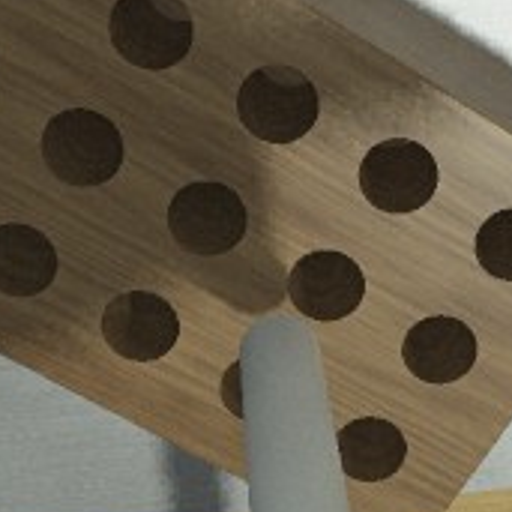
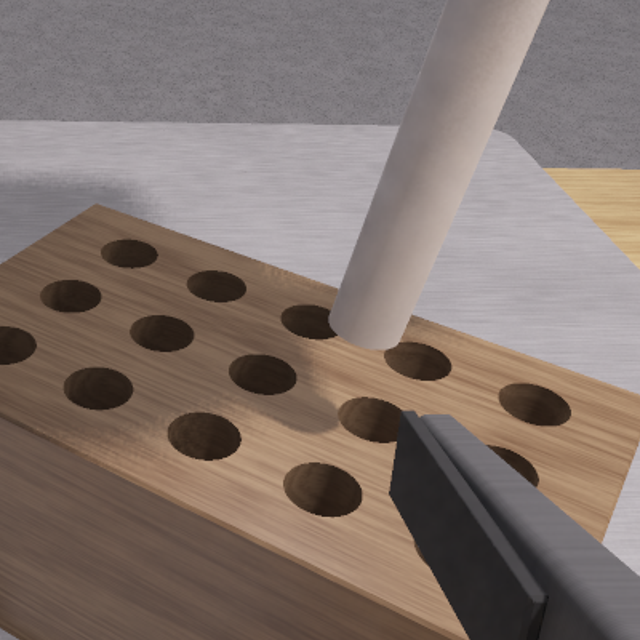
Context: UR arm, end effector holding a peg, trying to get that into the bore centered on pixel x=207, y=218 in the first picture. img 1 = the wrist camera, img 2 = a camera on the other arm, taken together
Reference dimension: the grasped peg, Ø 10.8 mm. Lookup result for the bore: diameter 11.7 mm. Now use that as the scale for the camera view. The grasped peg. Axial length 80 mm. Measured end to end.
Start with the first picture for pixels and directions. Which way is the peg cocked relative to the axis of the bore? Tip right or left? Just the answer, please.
left
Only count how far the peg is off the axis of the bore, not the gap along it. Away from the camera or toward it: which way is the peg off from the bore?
away
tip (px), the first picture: (279, 351)
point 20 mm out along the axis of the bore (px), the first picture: (190, 269)
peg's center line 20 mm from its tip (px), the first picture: (288, 422)
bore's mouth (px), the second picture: (262, 374)
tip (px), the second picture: (364, 327)
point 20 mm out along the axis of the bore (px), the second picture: (281, 272)
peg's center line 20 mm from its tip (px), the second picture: (413, 207)
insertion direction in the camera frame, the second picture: [-0.04, 0.77, 0.64]
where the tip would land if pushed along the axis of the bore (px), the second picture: (339, 424)
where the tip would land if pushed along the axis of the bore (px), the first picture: (286, 297)
